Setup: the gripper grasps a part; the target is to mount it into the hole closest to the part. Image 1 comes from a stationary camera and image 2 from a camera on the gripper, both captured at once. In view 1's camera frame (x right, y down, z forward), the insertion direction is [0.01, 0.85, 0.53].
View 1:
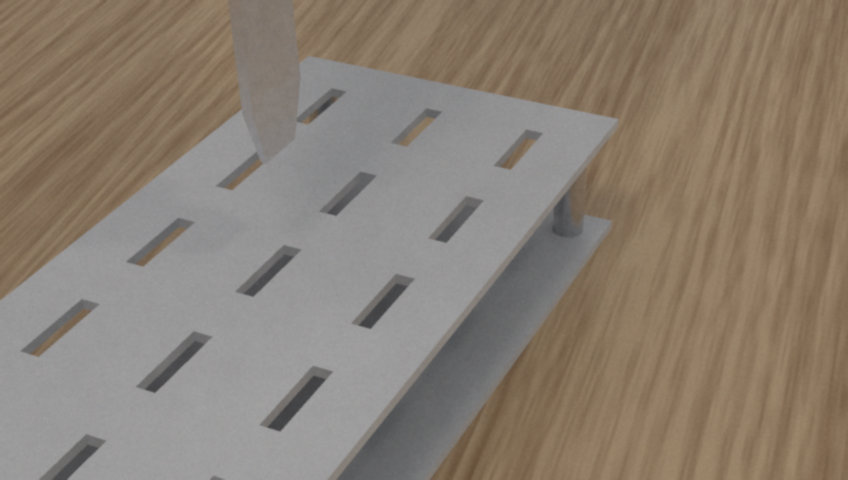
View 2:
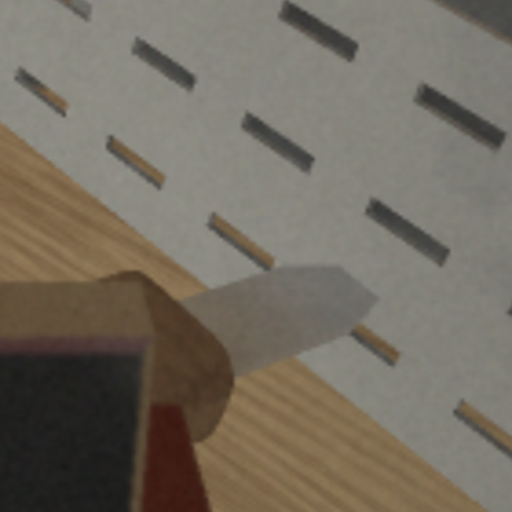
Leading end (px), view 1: x=278, y=150
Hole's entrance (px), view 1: x=269, y=270
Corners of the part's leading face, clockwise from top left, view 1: x=261, y=162, x=290, y=137, x=295, y=138, x=266, y=163
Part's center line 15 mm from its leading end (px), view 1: x=266, y=45
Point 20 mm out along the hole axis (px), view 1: x=259, y=137
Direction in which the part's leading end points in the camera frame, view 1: [0.05, 0.84, 0.53]
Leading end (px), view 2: x=357, y=284
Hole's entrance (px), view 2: x=406, y=231
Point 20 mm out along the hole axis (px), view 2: x=304, y=273
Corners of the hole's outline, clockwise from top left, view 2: x=371, y=196, x=450, y=250, x=442, y=267, x=364, y=213
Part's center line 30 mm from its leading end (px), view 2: x=181, y=347
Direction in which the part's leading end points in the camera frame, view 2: [0.81, -0.25, 0.53]
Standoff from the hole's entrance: 15.8 mm
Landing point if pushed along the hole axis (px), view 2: x=436, y=249
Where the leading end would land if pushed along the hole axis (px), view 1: x=284, y=252
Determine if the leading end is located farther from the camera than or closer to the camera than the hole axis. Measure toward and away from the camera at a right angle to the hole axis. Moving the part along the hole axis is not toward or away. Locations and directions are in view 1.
Farther
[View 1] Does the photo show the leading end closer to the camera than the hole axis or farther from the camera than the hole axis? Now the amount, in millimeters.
Farther, 4.1 mm
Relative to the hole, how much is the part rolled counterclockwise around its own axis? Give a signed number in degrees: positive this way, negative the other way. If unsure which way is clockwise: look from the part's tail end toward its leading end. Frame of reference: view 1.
-2
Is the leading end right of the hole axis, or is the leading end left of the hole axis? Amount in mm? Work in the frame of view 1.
Right, 2.3 mm
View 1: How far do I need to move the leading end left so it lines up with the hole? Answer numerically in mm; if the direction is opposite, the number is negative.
2.3
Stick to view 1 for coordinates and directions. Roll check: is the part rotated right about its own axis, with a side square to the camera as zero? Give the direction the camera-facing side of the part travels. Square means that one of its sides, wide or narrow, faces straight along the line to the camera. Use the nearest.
No
